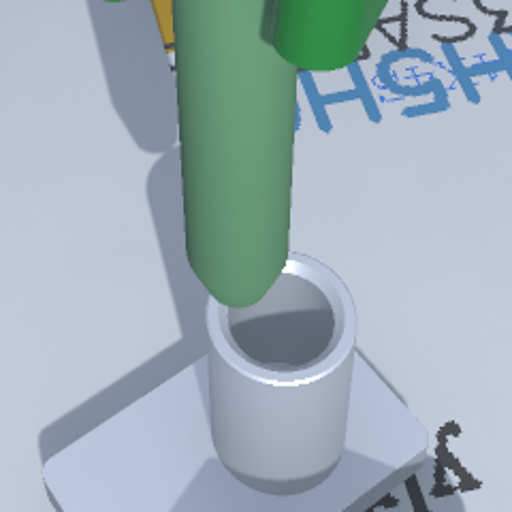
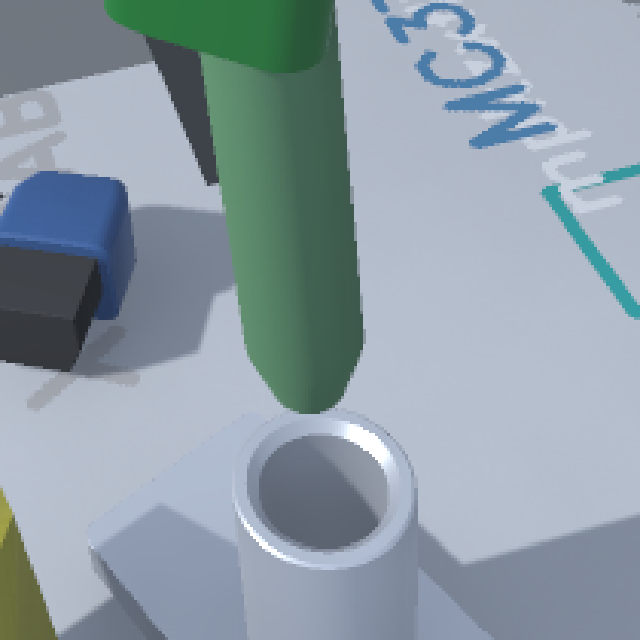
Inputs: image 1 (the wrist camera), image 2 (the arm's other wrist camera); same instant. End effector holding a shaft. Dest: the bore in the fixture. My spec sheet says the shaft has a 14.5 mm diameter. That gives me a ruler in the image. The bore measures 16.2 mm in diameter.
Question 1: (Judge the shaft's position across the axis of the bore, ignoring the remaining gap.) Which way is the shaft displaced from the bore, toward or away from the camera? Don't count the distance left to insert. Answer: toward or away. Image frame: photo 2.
away
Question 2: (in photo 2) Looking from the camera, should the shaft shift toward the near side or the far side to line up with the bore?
Near side
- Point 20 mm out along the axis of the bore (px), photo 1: (283, 239)
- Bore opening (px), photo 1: (281, 313)
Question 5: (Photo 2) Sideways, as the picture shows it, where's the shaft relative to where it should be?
Too far left
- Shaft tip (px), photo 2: (309, 383)
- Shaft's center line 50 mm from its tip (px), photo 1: (236, 65)
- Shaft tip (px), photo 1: (237, 279)
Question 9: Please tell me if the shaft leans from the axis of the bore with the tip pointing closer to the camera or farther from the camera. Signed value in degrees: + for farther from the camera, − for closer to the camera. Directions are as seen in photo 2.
0
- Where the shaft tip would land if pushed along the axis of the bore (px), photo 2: (312, 437)
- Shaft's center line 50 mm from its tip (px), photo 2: (272, 75)
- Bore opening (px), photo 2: (322, 481)
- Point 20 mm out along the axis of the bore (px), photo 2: (317, 375)
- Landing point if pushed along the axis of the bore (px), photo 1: (237, 316)
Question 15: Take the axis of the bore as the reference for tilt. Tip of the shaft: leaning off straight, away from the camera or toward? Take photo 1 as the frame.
Away
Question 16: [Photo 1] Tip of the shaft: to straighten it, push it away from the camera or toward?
Toward
